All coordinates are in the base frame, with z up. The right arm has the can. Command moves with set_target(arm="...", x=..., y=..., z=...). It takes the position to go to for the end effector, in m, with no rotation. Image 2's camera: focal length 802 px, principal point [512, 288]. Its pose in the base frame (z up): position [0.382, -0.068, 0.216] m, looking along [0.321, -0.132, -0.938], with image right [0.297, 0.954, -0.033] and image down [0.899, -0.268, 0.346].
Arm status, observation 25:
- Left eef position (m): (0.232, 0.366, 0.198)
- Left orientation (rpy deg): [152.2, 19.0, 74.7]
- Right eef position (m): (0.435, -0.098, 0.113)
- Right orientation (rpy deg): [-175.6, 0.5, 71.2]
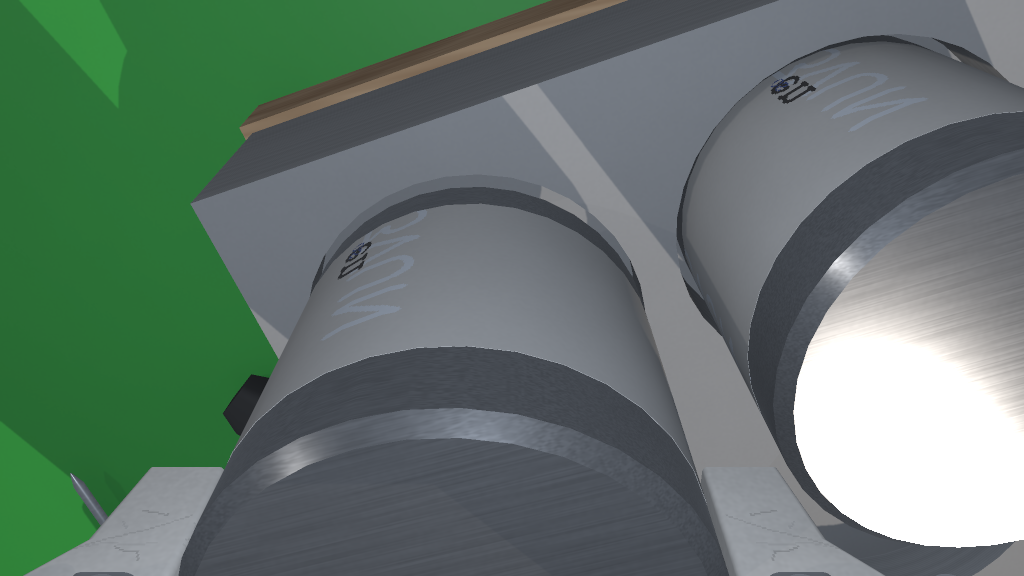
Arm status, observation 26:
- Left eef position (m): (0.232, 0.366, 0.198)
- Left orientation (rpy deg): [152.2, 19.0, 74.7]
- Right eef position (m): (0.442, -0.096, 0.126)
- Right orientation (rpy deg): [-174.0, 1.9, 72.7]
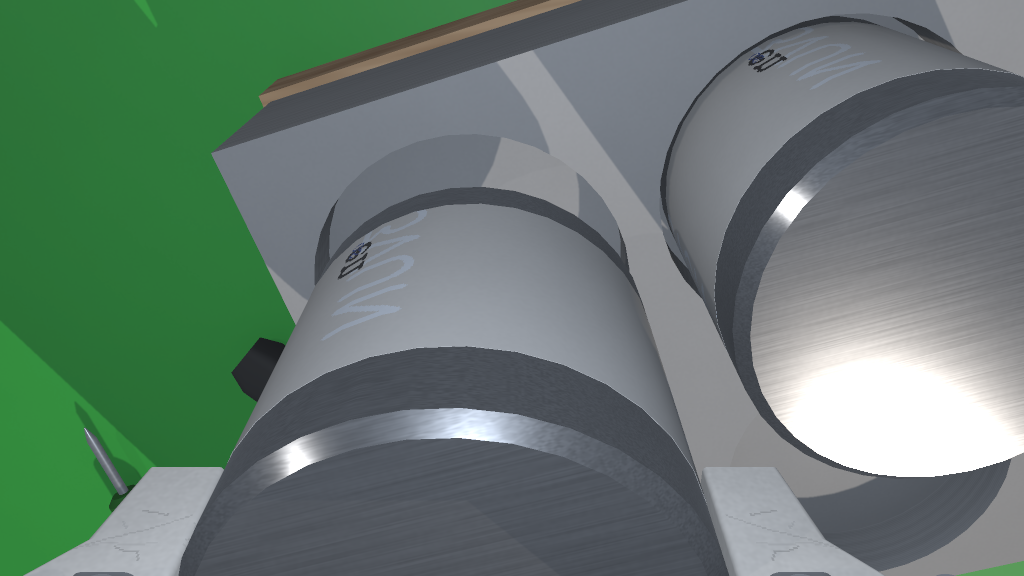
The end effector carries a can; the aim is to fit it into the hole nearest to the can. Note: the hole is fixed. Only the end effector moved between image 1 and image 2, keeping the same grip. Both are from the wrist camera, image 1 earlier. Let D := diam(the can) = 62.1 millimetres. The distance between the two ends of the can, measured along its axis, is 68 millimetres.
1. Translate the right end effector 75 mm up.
set_target(arm="right", x=0.442, y=-0.096, z=0.201)
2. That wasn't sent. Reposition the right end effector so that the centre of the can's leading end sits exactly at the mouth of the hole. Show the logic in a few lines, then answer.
Now at (0.442, -0.096, 0.126)
Move by (-0.003, -0.002, -0.022)
x: 0.442 - 0.003 = 0.439
y: -0.096 - 0.002 = -0.098
z: 0.126 - 0.022 = 0.104
Answer: set_target(arm="right", x=0.439, y=-0.098, z=0.104)
